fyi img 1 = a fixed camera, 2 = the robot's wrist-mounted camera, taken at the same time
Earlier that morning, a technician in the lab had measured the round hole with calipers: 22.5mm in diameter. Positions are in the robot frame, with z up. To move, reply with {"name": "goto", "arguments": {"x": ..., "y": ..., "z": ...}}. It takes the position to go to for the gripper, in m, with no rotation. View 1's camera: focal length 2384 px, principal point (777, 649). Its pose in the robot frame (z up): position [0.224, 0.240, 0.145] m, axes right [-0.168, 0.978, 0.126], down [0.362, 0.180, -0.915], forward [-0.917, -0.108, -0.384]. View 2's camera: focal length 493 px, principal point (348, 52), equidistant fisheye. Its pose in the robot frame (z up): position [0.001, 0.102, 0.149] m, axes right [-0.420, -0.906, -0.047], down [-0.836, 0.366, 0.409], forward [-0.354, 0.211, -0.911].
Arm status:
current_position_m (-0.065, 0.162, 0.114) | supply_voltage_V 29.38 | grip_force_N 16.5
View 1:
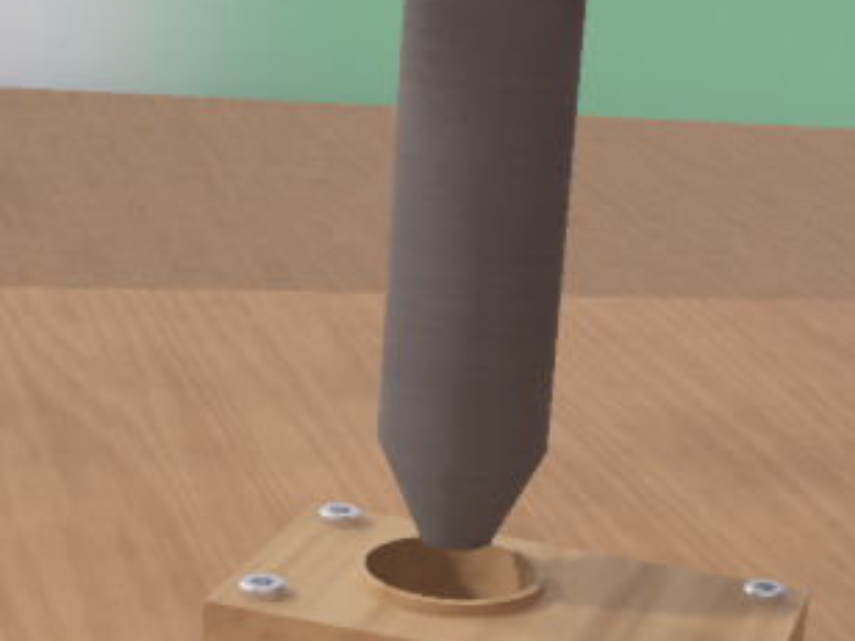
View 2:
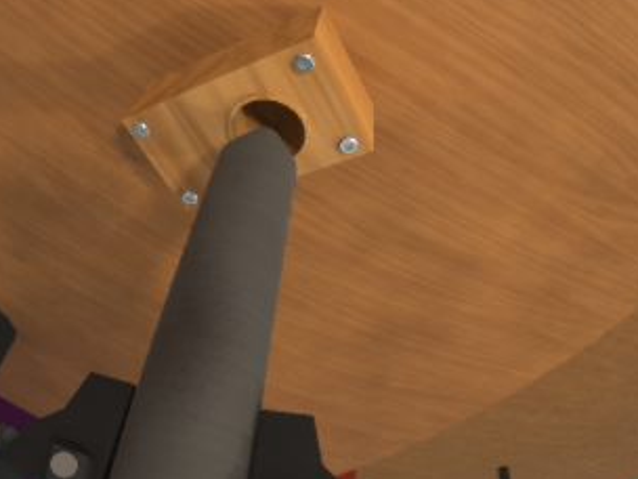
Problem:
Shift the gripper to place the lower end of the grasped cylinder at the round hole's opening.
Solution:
{"name": "goto", "arguments": {"x": -0.065, "y": 0.162, "z": 0.110}}
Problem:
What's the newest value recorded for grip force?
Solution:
16.5 N
